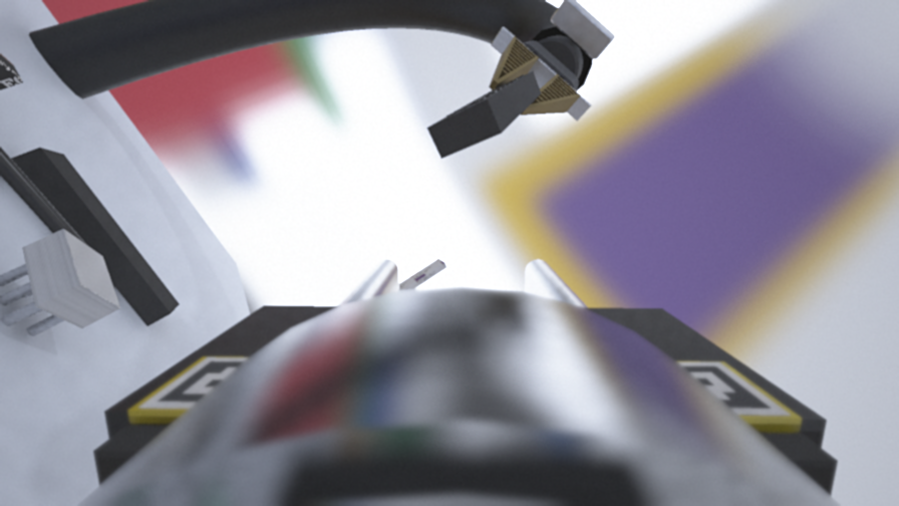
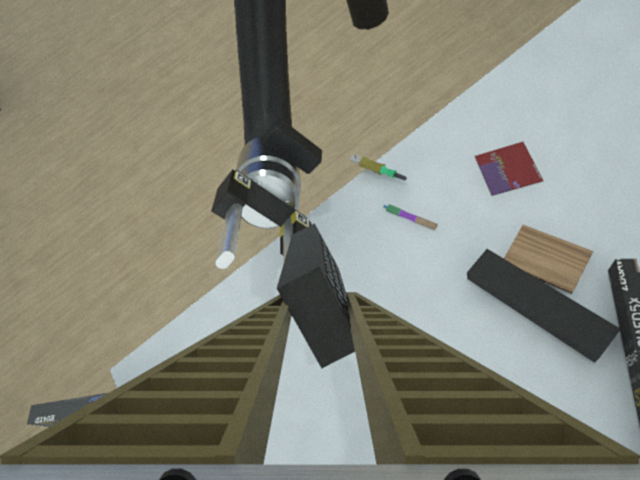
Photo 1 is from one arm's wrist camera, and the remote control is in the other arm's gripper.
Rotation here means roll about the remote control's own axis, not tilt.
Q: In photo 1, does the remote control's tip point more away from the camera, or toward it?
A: toward
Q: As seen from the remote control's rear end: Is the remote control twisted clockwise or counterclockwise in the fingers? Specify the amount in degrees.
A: counterclockwise, 28°
